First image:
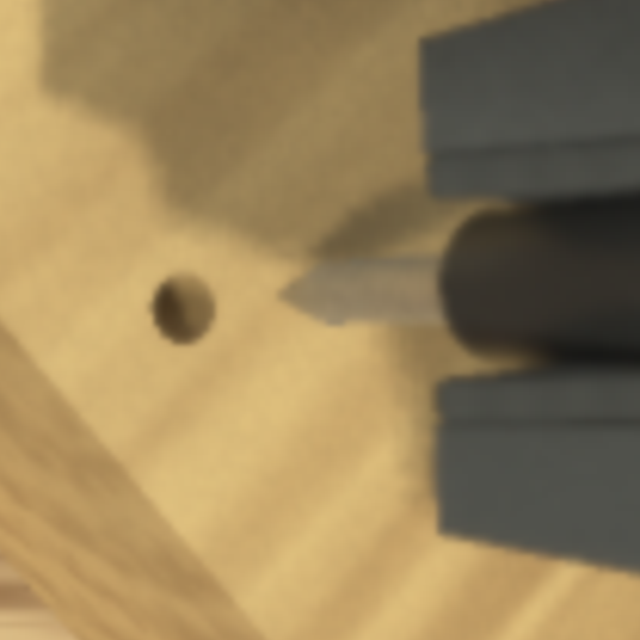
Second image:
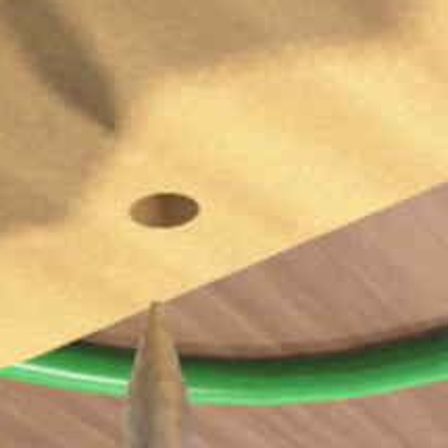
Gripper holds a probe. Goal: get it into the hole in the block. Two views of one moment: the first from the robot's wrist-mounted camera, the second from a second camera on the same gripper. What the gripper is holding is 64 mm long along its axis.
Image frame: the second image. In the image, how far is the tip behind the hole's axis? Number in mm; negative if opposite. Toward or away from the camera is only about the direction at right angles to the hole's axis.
-2.7
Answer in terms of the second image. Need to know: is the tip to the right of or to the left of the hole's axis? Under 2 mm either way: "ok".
ok
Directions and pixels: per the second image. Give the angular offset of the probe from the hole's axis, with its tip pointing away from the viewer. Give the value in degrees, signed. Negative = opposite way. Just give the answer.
0.0
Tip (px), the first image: (279, 295)
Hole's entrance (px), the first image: (184, 308)
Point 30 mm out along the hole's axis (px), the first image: (479, 298)
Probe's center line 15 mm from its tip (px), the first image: (427, 288)
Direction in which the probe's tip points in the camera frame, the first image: [-0.54, -0.03, 0.84]
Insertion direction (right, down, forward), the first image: [-0.54, -0.03, 0.84]
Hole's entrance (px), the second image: (164, 210)
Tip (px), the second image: (155, 302)
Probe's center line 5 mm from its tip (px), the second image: (156, 393)
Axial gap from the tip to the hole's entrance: 7.0 mm
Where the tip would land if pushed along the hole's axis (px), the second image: (155, 189)
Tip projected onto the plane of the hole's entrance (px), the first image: (221, 297)
